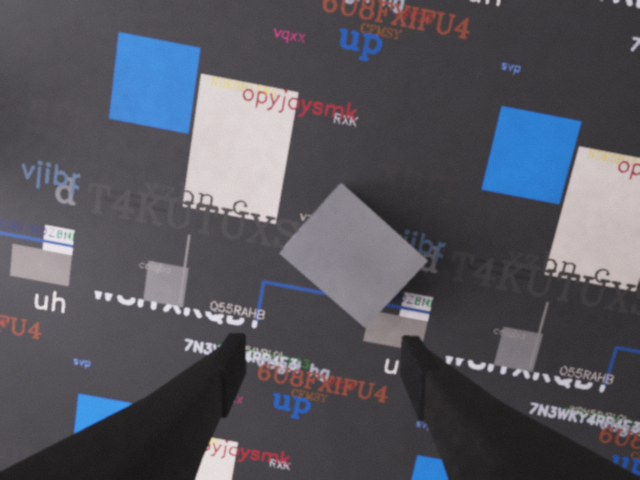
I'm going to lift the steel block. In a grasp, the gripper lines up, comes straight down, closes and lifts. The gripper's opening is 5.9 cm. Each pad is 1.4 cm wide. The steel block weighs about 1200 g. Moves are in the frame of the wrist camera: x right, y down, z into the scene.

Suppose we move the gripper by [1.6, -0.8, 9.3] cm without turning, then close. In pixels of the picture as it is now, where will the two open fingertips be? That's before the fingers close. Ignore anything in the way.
[301, 295] and [394, 296]

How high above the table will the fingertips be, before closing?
1.9 cm

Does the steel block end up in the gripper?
No.

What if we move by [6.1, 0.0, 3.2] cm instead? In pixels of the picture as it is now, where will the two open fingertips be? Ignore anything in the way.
[389, 333] and [516, 334]

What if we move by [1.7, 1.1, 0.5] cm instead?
[292, 377] and [441, 379]

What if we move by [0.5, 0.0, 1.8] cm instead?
[267, 341] and [403, 342]

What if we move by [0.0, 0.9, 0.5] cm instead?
[248, 373] and [397, 375]
